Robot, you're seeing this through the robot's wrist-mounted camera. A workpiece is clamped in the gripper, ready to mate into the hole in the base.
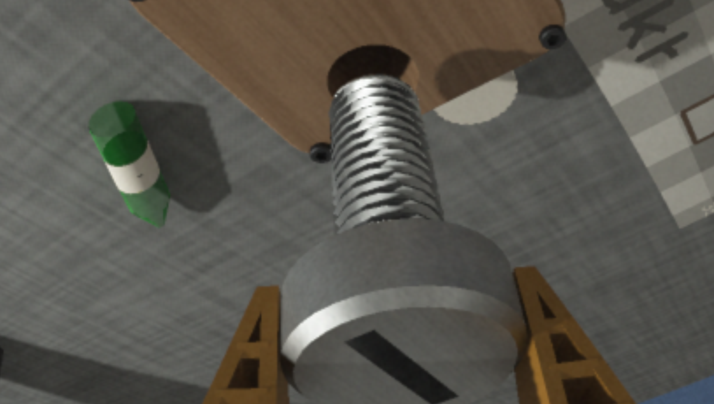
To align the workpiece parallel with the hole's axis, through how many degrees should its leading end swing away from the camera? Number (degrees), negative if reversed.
-6.4

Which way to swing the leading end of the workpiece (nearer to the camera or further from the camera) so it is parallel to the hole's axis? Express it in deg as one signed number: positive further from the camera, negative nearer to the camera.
-6.4
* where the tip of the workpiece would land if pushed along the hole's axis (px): [369, 74]
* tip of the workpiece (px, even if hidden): [374, 109]
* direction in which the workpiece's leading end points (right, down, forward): [-0.03, -0.71, 0.70]

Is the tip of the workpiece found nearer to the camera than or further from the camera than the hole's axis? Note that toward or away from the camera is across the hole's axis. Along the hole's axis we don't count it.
nearer
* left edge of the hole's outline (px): [327, 86]
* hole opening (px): [372, 80]
